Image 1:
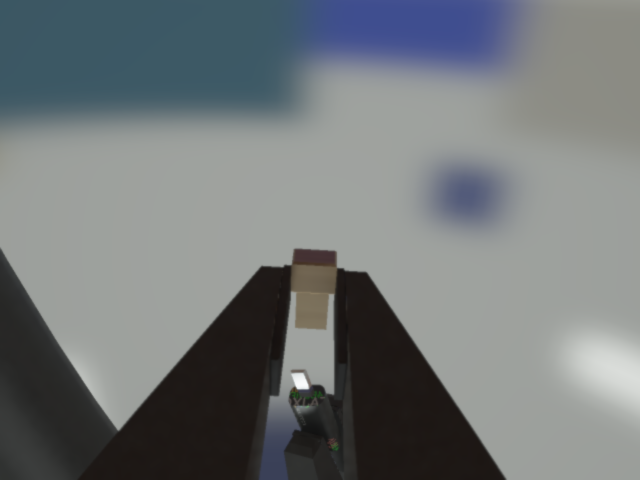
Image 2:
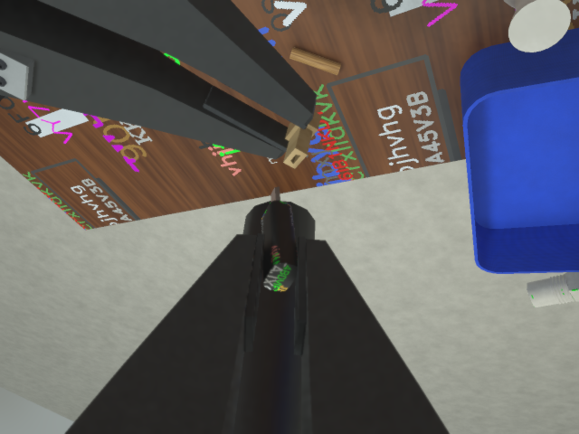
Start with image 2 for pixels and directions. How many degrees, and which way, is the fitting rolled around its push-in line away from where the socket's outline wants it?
6° counterclockwise.
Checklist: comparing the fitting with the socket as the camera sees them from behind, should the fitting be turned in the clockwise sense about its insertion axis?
Yes
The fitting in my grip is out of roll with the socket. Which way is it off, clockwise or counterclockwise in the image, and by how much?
Counterclockwise, by 6°.
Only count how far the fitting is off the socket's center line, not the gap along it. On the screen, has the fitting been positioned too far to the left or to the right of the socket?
It has been positioned too far to the left.
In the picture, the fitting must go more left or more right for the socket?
More right
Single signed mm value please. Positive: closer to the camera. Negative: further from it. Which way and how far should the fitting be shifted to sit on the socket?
2.1
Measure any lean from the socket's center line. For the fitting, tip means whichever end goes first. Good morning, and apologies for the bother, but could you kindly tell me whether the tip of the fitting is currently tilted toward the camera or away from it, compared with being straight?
Away
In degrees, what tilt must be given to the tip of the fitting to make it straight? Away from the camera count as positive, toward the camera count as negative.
-12°
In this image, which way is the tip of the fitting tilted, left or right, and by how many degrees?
Left, 12 degrees
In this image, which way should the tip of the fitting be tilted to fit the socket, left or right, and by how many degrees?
Right, 12 degrees
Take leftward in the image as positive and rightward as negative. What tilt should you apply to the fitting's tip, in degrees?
-12°
